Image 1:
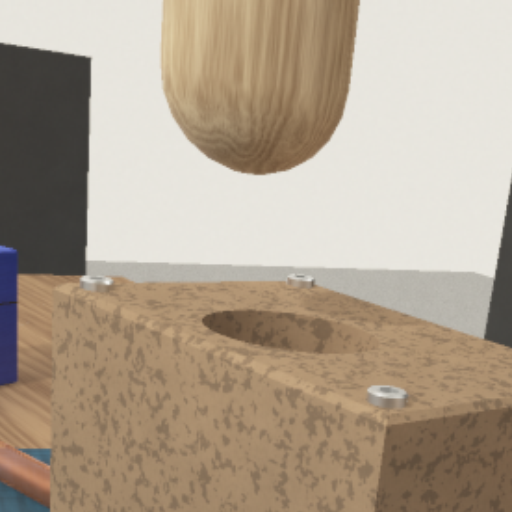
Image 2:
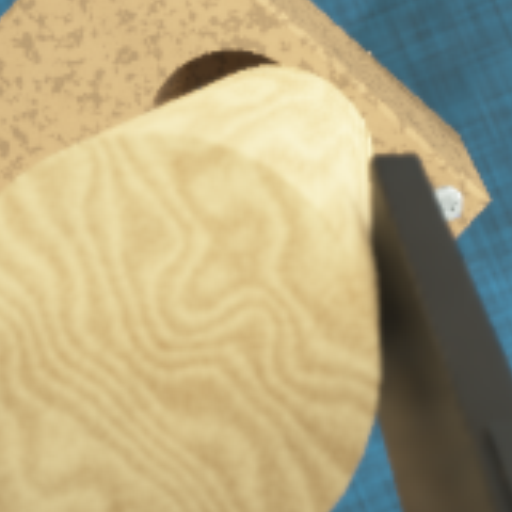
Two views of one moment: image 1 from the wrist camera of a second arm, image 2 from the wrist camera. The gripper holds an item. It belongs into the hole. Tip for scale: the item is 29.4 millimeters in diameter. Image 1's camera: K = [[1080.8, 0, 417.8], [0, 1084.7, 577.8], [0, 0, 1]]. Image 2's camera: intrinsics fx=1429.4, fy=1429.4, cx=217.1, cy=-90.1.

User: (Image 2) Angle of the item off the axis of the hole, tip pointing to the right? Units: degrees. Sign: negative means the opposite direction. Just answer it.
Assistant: +1
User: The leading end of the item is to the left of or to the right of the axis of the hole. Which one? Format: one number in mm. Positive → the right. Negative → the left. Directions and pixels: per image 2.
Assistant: +10
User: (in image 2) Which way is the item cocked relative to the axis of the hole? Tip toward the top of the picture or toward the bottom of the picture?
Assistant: Down
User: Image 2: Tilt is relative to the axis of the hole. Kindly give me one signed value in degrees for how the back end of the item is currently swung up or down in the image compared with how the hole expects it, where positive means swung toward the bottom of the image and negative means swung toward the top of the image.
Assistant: -4°
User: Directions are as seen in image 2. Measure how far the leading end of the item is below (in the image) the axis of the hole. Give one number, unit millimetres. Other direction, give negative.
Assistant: -1
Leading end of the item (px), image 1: (248, 171)
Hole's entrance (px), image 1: (292, 330)
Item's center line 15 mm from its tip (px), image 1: (256, 70)
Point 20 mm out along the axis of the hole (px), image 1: (304, 209)
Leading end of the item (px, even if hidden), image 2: (280, 156)
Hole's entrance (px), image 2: (232, 137)
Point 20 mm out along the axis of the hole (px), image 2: (222, 156)
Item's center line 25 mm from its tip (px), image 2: (268, 174)
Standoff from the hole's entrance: 25 mm
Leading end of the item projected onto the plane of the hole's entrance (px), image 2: (287, 133)
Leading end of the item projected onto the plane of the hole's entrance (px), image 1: (236, 323)
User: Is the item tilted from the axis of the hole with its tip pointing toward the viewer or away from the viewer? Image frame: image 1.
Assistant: Away
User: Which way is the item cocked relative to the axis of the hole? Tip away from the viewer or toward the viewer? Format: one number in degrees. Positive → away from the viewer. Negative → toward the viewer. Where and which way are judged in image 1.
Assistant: +4
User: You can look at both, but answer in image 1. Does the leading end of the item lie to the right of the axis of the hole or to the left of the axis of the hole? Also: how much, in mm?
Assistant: 10 mm left
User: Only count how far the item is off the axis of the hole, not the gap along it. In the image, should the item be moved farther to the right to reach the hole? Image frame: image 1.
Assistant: Yes
